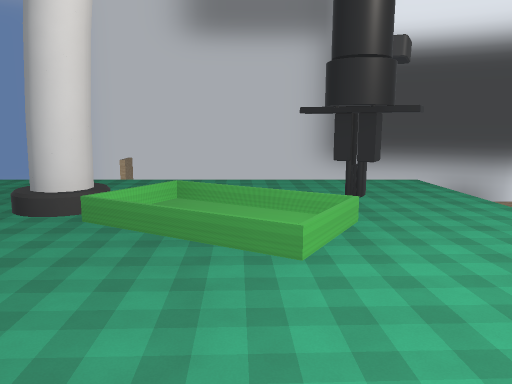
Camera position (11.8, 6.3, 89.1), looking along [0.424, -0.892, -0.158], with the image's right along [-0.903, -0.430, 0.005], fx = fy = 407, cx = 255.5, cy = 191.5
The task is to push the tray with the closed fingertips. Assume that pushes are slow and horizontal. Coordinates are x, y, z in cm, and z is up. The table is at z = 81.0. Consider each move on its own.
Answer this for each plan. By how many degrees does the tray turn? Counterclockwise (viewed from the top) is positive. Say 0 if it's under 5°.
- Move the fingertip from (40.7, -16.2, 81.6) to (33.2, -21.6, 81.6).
-17
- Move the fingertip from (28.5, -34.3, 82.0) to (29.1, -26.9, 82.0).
0
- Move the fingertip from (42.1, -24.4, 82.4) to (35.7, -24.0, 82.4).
0
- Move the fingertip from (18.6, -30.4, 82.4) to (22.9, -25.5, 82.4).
-17
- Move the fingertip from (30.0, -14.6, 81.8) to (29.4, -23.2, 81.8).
0
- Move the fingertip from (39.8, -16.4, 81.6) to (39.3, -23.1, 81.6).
-20
